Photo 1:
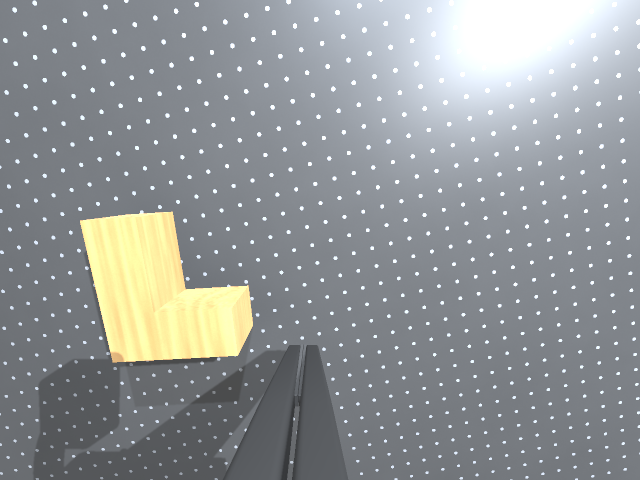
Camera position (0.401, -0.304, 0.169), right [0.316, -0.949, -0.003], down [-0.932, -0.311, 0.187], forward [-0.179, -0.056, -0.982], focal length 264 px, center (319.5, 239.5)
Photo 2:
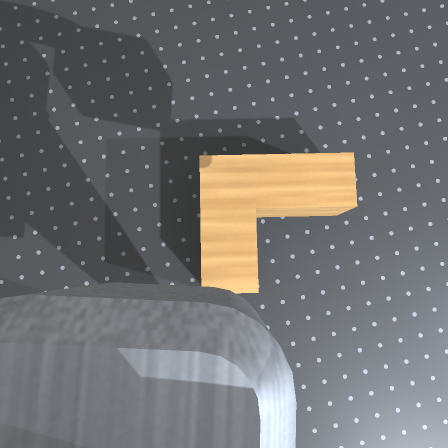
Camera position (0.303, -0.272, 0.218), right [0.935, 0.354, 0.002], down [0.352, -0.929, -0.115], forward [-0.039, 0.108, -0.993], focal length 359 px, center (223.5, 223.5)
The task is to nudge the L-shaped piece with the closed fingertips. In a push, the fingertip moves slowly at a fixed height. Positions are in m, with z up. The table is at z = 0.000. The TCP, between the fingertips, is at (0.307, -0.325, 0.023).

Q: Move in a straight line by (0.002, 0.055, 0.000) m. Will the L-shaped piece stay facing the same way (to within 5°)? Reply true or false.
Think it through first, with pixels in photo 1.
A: The push goes from (303, 348) to (216, 319).
In photo 1, it goes mostly left.
The center of mass is at (167, 295). Projected to the push's height, it's at (161, 299).
The push's line passes through the center of mass.
Pushing left, through the center of mass, slides it with almost no turn.
Answer: true
